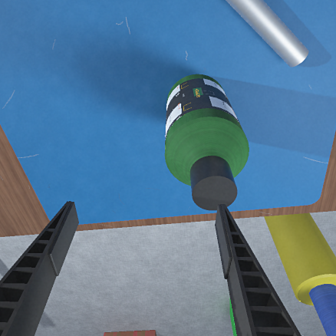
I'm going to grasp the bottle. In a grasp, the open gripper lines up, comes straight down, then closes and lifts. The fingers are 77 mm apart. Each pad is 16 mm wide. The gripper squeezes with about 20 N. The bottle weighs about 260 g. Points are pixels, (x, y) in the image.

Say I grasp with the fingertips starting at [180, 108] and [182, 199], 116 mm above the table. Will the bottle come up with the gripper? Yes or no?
No
